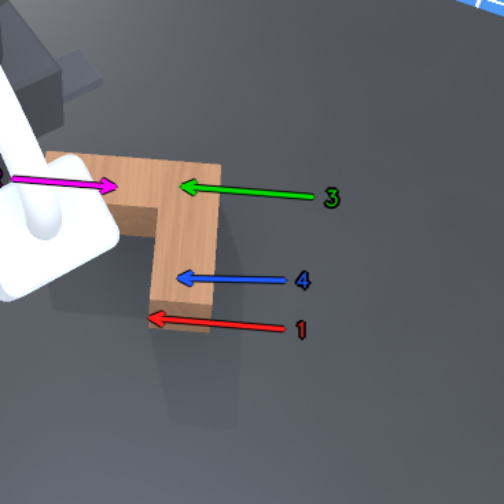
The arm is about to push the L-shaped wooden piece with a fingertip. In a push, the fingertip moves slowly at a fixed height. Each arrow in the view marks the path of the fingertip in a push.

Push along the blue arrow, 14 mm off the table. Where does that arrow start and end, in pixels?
From (284, 280) to (179, 278)

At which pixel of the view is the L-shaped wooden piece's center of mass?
(149, 223)

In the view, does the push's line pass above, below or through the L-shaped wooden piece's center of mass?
Below it

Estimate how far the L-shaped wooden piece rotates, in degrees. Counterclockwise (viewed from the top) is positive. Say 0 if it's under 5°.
-21
